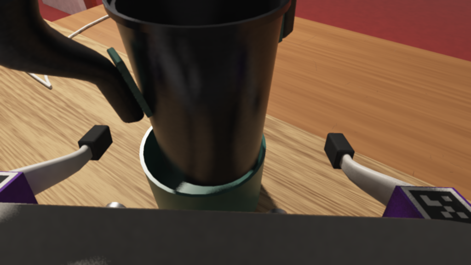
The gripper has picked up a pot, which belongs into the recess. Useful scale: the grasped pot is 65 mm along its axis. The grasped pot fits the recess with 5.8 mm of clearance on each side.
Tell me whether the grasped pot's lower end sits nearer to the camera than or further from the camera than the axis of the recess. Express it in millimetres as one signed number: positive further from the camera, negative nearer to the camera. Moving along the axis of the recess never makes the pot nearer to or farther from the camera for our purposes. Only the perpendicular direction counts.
-4.2
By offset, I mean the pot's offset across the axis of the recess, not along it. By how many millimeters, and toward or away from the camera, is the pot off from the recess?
4.2 mm toward the camera.
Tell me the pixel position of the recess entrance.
(203, 142)
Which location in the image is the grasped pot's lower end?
(211, 145)
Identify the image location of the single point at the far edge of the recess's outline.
(200, 105)
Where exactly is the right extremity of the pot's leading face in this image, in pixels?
(258, 141)
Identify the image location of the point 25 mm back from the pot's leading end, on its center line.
(208, 102)
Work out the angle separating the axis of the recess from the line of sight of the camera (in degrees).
42.9
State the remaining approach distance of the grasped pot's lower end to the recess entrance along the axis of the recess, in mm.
2.1 mm
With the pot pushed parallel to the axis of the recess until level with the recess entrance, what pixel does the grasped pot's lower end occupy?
(211, 148)
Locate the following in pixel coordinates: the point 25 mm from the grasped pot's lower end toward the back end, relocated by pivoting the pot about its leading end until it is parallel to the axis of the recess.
(208, 102)
